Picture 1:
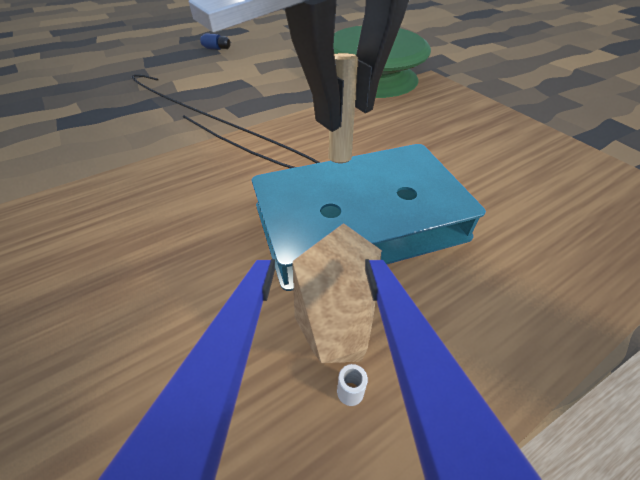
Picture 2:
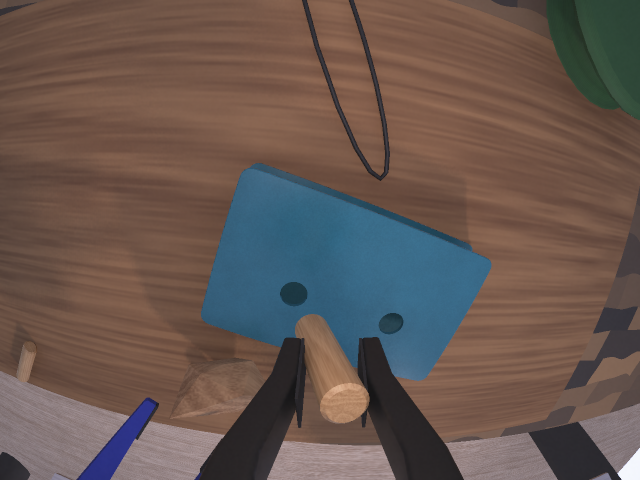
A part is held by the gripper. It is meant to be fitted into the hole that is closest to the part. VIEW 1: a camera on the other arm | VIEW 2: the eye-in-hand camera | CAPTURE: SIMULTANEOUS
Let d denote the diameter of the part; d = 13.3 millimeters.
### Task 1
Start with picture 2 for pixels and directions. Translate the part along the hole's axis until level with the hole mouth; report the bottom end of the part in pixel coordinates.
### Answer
(309, 290)
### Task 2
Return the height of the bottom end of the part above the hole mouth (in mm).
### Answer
33.9
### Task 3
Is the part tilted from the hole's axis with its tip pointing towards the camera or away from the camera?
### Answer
away
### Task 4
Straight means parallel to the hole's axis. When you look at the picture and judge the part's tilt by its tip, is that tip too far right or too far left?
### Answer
The tip is too far left.
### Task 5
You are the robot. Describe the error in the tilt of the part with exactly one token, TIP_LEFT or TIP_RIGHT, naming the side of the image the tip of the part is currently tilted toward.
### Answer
TIP_LEFT
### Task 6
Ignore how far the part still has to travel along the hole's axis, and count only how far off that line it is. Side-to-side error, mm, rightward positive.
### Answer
7.6 mm
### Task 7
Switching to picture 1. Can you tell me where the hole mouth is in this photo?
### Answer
(330, 210)
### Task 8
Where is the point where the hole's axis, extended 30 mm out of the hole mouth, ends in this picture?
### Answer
(332, 172)
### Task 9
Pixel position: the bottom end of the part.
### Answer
(340, 159)
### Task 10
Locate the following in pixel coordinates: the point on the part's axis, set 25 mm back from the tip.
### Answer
(341, 114)
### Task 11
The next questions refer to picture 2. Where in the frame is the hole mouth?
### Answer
(293, 294)
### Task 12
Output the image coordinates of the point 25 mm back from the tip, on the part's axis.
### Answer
(323, 357)
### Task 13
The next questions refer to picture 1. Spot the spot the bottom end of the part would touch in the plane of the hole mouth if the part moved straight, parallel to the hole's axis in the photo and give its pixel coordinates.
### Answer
(337, 203)
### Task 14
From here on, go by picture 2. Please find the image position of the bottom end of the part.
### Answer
(311, 328)
